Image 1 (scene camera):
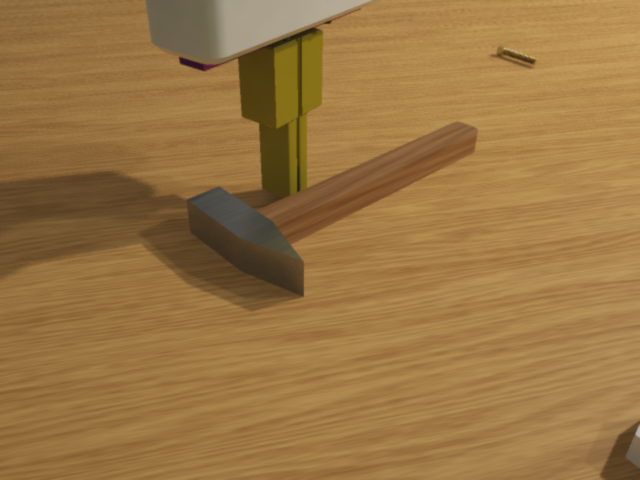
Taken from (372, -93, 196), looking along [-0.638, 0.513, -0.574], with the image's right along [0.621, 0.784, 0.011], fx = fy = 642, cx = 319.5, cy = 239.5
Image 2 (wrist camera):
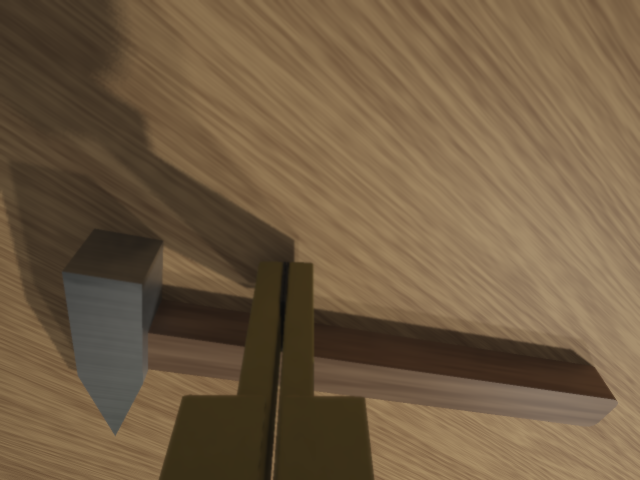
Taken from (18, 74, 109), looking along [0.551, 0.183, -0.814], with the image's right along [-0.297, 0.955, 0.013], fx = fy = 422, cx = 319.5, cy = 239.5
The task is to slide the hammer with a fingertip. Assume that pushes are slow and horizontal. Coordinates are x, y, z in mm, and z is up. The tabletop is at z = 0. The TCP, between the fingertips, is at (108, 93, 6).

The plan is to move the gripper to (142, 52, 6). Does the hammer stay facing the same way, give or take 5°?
No.
